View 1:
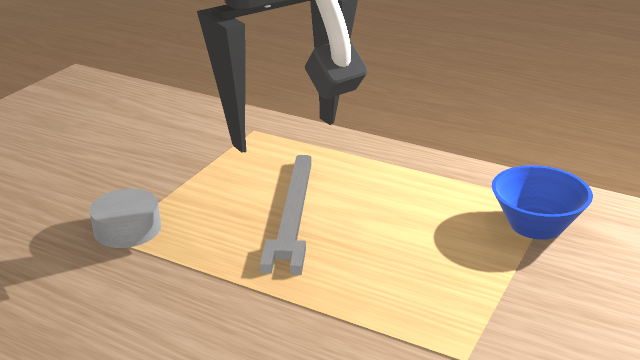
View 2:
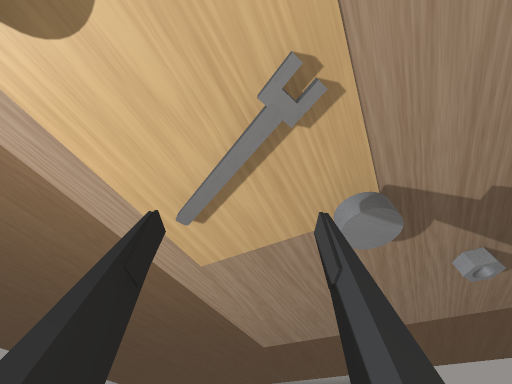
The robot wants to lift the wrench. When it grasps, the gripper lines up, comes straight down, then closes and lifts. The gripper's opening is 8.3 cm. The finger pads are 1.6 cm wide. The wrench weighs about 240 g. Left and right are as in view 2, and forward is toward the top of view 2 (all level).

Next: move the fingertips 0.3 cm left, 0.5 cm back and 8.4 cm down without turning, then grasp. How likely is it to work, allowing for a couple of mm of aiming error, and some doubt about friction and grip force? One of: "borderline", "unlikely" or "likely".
borderline
